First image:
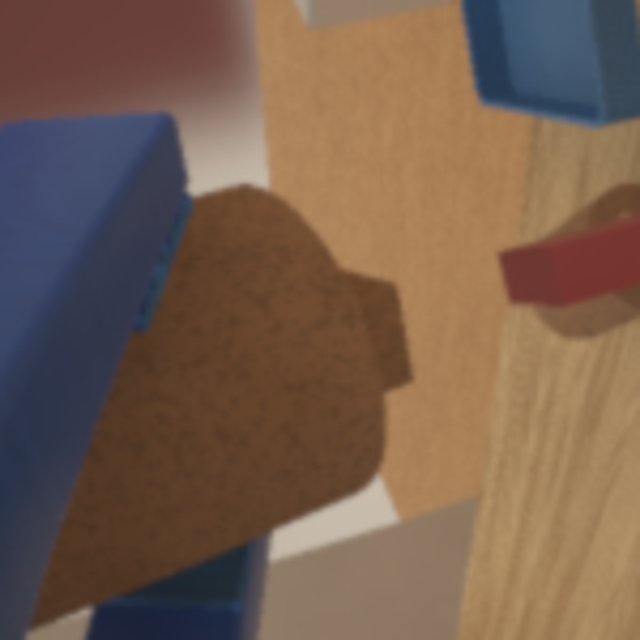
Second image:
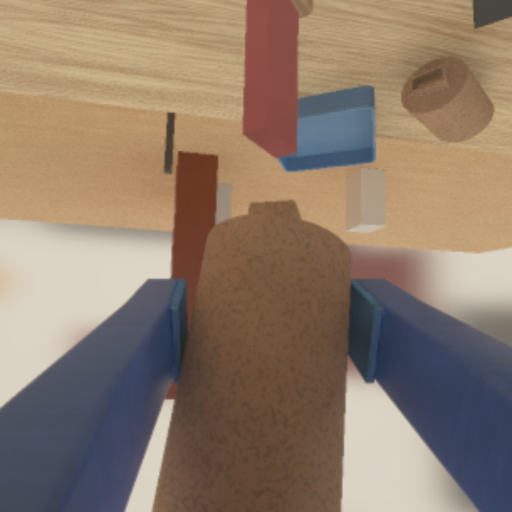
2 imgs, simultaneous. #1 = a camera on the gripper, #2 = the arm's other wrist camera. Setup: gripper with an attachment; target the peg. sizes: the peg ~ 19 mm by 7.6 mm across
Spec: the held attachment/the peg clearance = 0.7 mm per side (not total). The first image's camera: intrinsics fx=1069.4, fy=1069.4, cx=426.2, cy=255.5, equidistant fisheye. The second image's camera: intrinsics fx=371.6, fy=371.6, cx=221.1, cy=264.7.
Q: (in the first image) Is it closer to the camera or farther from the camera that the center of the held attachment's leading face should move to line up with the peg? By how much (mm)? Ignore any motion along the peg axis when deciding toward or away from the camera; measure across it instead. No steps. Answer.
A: 8 mm closer

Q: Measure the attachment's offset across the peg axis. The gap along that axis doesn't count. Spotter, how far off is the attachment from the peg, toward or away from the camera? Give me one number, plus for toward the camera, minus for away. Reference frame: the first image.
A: -8 mm

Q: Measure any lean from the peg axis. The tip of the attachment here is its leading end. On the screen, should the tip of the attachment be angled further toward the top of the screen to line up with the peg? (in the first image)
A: No

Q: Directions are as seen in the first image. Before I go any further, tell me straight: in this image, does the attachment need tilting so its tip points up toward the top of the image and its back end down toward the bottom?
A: No

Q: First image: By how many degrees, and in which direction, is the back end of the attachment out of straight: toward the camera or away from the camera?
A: 16°, toward the camera

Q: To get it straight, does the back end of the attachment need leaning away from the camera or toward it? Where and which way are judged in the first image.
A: Away from the camera

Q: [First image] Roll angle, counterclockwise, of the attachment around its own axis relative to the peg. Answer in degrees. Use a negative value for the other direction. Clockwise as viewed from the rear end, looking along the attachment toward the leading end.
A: -14

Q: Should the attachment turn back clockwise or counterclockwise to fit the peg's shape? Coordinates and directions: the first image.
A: counterclockwise

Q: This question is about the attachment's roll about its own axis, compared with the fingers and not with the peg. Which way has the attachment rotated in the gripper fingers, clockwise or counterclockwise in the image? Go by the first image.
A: Counterclockwise

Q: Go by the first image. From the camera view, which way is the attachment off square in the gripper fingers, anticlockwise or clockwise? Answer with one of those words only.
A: anticlockwise
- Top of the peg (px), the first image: (529, 277)
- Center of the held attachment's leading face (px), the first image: (353, 316)
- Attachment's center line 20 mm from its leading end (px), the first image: (218, 364)
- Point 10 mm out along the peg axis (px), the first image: (458, 297)
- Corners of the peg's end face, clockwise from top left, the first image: (496, 252), (551, 246), (566, 306), (510, 305)
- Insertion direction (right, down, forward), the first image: [0.93, -0.25, 0.28]
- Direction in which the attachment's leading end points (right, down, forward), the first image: [0.80, -0.27, 0.54]
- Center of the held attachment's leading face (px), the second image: (281, 223)
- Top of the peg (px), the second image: (271, 144)
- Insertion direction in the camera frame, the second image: [0.04, -0.99, 0.13]
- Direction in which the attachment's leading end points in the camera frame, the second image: [0.17, -0.91, 0.37]
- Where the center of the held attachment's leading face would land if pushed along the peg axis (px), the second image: (282, 154)
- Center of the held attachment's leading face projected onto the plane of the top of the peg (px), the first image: (505, 274)

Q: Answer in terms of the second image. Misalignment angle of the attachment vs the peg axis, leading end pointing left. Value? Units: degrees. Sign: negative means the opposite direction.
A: -5
